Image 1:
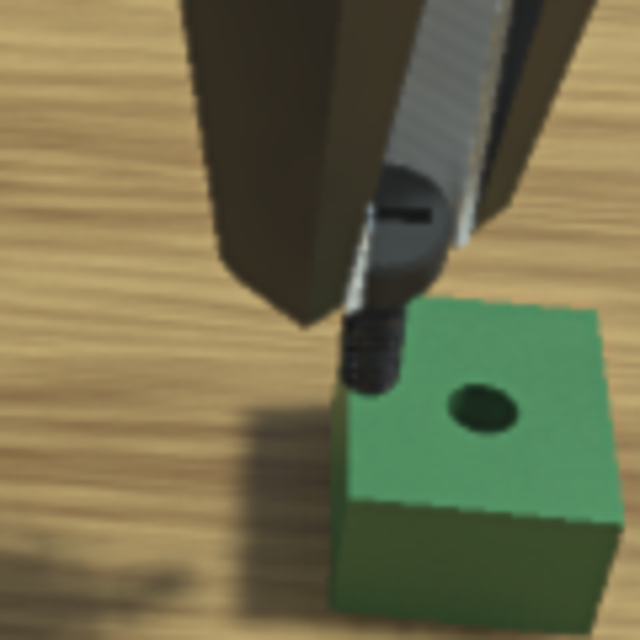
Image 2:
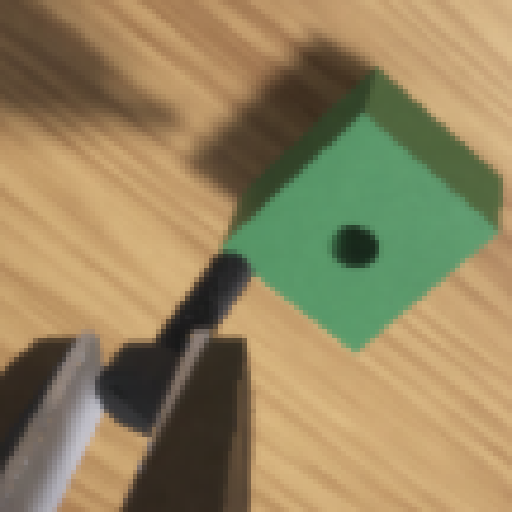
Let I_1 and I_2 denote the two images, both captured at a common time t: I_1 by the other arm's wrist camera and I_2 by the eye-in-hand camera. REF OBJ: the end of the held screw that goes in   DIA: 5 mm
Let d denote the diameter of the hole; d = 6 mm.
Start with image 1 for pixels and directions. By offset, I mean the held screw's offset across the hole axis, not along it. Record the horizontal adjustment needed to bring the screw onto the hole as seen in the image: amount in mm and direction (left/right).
9.5 mm right

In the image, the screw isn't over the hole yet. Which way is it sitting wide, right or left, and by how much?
Left, 9.5 mm

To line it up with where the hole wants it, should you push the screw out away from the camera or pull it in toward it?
Push out

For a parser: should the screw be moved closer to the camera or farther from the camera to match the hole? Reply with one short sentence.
It should be moved farther from the camera.

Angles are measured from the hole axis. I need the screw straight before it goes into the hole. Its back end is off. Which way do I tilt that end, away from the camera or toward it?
Away from the camera.
